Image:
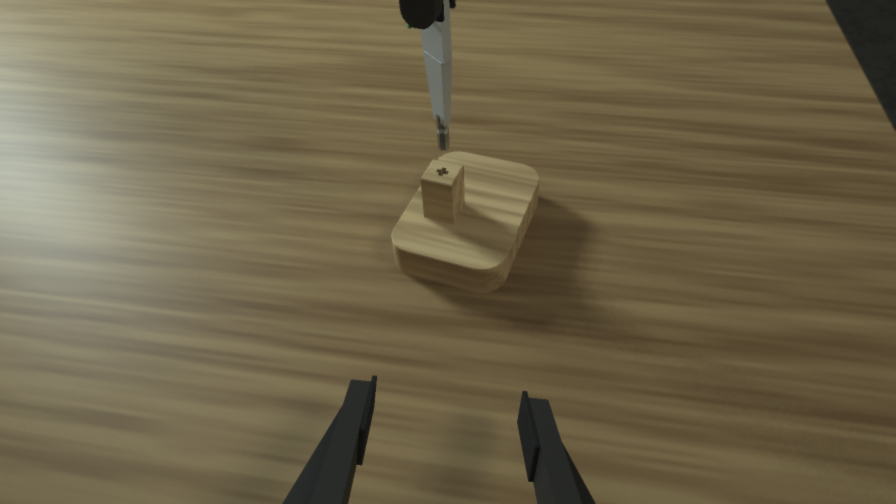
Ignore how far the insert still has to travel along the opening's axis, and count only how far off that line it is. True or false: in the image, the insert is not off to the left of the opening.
True
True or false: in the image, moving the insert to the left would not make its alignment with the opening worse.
True
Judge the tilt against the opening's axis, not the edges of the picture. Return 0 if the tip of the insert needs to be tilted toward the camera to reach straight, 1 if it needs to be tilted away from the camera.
0
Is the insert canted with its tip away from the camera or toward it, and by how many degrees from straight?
Tip away from the camera, 3°
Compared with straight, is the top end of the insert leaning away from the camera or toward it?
Toward
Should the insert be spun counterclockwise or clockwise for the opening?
Counterclockwise
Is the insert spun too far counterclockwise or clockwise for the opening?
Clockwise
